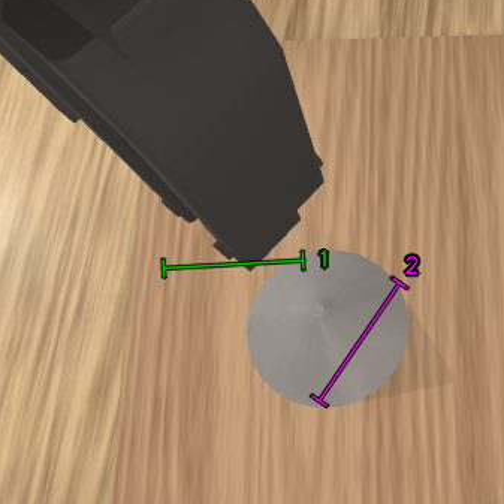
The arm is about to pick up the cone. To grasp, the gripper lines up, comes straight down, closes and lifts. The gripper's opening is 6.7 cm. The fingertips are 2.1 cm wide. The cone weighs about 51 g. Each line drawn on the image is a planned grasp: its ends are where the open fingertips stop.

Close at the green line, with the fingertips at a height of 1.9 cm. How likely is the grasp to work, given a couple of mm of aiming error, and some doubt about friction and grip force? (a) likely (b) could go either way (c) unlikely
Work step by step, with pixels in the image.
Open fingertips: (163, 268) and (302, 260)
Way in: clear.
Between the pads: nothing. They close 0.3 cm short of it.
Answer: c
